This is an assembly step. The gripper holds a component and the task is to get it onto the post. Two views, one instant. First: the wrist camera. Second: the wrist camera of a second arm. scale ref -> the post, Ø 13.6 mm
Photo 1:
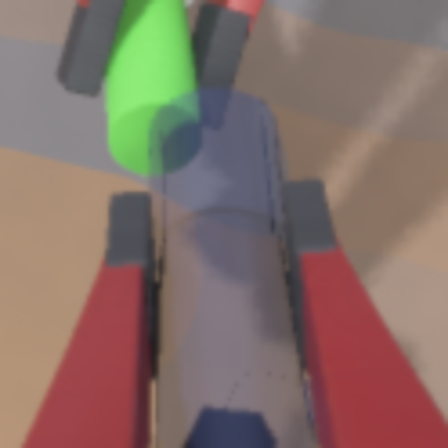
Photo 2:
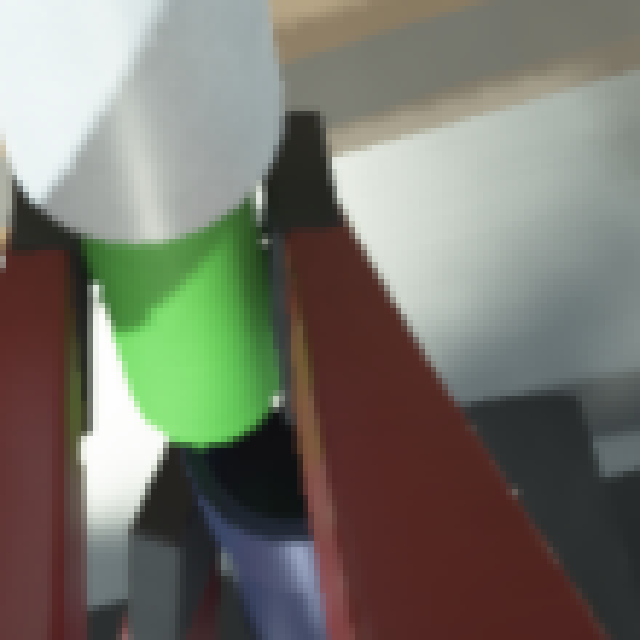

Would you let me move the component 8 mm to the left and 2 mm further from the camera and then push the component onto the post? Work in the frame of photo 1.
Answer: No. Tilt the component's tail end 3 deg to the right and 8 deg nearer to the camera, pivoting on its leading end. Then make that move, and slide it straight on.
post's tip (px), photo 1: (156, 139)
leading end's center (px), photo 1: (212, 130)
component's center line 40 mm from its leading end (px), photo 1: (229, 375)
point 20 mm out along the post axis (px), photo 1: (165, 236)
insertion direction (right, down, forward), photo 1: [-0.10, -0.57, 0.82]
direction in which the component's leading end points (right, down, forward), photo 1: [-0.06, -0.69, 0.72]
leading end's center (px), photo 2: (288, 430)
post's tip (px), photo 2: (203, 366)
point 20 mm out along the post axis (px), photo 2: (225, 460)
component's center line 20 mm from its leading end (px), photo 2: (304, 486)
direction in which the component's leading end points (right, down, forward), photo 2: [-0.11, -0.50, -0.86]
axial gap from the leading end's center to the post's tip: 2 mm
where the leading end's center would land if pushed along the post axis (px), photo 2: (286, 419)
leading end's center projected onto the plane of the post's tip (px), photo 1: (211, 120)
